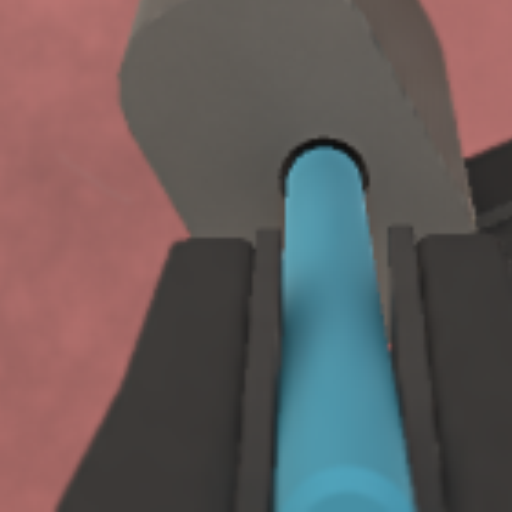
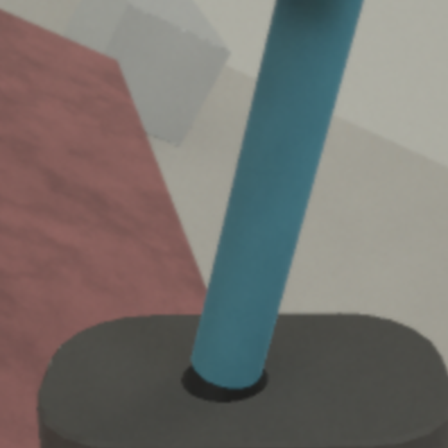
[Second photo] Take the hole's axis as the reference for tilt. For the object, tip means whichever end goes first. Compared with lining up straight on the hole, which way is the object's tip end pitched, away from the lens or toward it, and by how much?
Away from the lens, 8°
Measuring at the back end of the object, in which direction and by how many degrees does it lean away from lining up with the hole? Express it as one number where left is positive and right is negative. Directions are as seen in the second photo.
-13°
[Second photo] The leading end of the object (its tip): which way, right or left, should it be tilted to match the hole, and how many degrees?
Right, 13°
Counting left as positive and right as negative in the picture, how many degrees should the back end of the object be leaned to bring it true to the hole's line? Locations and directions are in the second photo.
13°
